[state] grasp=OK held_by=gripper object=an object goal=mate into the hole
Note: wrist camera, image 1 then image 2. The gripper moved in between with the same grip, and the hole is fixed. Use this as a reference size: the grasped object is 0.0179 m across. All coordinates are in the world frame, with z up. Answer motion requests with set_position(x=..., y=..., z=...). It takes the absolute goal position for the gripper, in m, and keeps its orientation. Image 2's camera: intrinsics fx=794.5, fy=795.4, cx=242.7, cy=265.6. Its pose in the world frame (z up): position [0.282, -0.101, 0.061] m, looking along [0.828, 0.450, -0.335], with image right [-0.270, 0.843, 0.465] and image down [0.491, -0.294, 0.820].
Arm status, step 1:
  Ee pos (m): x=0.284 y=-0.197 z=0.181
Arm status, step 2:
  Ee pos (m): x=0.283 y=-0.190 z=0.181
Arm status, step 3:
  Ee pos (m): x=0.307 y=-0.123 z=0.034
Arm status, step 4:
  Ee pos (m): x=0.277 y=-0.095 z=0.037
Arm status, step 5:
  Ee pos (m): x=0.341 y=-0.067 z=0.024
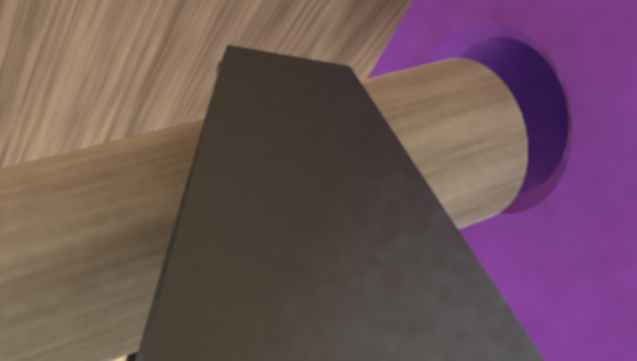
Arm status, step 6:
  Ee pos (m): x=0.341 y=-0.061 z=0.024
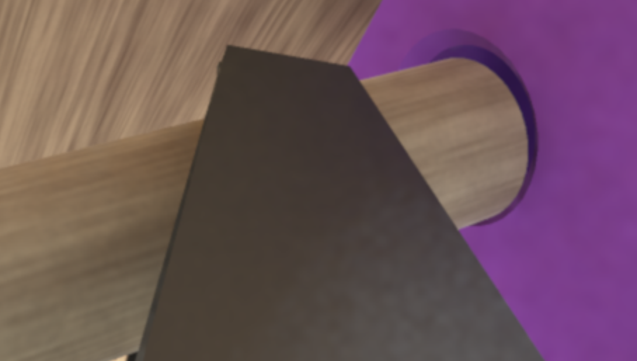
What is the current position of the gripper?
x=0.341 y=-0.061 z=0.024

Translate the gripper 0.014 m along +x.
set_position(x=0.355, y=-0.061, z=0.024)

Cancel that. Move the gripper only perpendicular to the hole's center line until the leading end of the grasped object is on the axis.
set_position(x=0.343, y=-0.061, z=0.022)

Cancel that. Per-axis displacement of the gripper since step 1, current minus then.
x=0.057 y=0.136 z=-0.157
